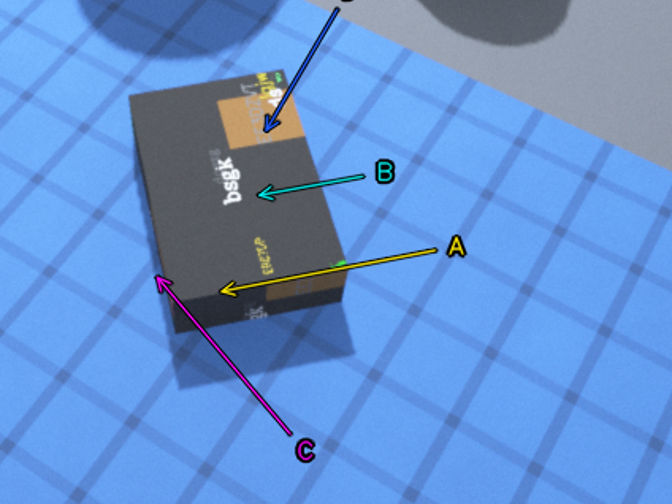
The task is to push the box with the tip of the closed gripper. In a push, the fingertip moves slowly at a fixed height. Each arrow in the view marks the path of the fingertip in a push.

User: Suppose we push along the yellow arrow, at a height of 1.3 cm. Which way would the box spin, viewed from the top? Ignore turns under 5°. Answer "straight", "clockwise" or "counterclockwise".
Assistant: clockwise
